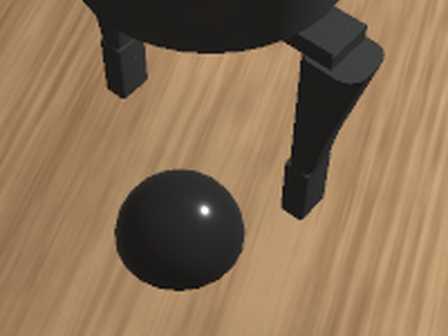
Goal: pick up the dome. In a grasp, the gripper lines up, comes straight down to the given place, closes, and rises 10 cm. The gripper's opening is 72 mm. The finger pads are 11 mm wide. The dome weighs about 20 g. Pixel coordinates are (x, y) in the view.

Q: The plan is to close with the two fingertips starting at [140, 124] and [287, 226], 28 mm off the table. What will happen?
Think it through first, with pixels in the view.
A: Way in: clear.
Between the pads: nothing. They close 5 mm short of it.
Answer: The fingers miss it, and close on air.
